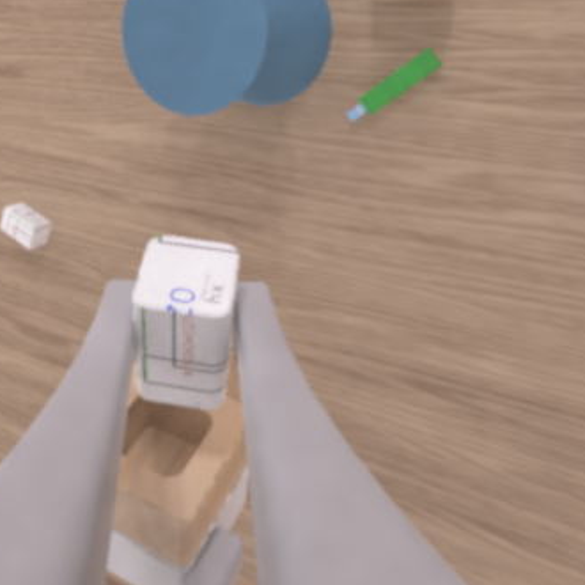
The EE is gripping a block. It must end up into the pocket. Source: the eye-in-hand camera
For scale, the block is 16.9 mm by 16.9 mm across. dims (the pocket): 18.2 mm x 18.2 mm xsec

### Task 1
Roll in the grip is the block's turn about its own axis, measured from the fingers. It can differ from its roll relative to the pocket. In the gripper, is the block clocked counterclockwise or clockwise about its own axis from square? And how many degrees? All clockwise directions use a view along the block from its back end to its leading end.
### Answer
9 deg clockwise
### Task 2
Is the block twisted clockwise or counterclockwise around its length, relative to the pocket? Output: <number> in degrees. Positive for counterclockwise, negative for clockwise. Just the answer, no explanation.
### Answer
+20
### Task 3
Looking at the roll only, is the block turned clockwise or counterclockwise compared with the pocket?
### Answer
Counterclockwise
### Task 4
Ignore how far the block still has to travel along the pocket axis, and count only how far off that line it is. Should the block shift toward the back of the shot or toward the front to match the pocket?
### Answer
Toward the back
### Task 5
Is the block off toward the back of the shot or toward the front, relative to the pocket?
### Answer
Toward the front
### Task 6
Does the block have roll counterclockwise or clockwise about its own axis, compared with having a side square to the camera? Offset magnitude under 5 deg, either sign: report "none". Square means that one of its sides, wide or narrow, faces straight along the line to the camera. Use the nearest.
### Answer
Clockwise
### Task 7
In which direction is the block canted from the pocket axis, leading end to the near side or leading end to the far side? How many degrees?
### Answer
11 deg to the far side
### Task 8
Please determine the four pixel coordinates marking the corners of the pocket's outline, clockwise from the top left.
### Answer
[147, 384], [218, 417], [175, 483], [99, 443]
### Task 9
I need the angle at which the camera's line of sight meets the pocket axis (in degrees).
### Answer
41
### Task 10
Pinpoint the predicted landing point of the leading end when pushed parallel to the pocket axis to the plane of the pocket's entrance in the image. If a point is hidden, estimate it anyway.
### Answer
[183, 435]
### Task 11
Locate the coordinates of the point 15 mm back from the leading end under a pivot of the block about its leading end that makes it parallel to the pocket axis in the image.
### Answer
[188, 307]
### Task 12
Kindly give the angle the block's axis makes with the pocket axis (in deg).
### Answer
11
